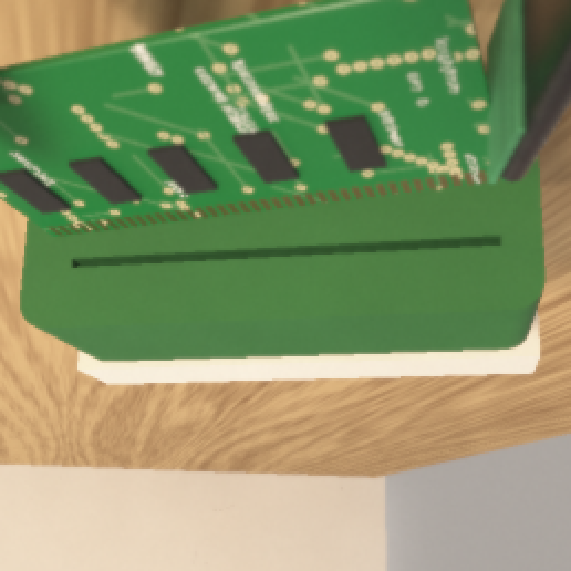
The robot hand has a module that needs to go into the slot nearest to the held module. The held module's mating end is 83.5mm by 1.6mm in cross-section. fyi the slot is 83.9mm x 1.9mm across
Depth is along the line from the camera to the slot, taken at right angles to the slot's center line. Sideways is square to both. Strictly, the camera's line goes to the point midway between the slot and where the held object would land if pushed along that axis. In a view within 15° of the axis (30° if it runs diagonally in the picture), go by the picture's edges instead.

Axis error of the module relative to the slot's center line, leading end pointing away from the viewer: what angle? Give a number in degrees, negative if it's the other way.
-9
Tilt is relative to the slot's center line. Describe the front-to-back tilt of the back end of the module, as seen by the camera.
Leaning away from the camera
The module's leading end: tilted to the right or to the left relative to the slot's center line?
right
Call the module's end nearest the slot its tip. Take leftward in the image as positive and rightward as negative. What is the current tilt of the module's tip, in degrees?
-5°
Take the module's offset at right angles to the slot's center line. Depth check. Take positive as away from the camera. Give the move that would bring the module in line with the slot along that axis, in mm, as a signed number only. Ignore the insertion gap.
-1
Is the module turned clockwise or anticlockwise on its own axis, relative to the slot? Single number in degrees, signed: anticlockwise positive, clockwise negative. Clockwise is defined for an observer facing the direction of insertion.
-1
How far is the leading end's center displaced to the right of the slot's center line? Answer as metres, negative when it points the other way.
0.001
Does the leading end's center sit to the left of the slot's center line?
no
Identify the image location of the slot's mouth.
(276, 252)
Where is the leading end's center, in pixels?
(259, 208)
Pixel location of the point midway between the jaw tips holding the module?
(226, 111)
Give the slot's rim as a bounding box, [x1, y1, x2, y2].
[79, 235, 492, 267]
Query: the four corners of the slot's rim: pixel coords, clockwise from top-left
(80, 257), (491, 235), (492, 245), (79, 267)
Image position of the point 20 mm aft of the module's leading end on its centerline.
(207, 144)
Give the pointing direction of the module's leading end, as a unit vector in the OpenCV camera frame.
[0.32, 0.30, 0.90]
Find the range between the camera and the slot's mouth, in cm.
15.6 cm
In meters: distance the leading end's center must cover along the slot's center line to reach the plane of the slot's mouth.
0.017 m
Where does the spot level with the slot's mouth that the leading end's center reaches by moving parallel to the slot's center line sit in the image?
(279, 243)
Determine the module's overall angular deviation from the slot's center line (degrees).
11
